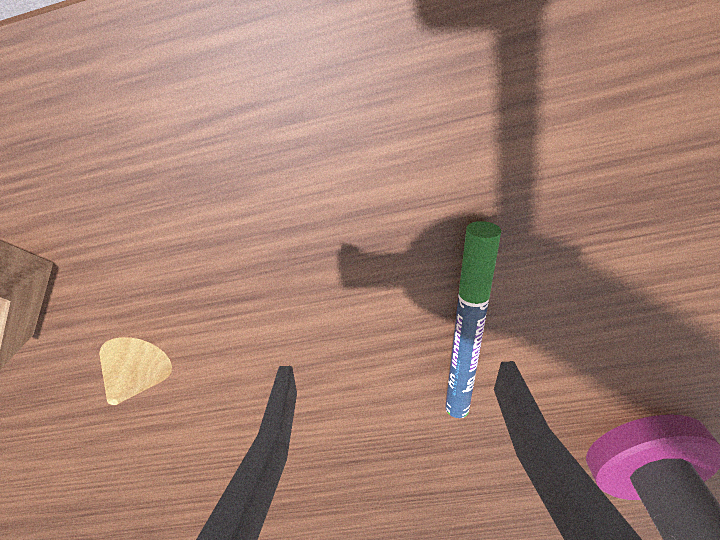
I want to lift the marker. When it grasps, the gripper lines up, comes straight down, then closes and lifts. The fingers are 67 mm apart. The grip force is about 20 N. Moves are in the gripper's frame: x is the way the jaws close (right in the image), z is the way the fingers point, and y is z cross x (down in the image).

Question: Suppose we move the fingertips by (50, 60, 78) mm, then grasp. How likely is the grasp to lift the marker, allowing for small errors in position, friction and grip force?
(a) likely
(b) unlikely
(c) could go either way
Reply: c

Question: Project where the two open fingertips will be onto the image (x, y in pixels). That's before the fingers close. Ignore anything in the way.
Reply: (409, 338) and (525, 336)

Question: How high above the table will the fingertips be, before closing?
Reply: 11 mm
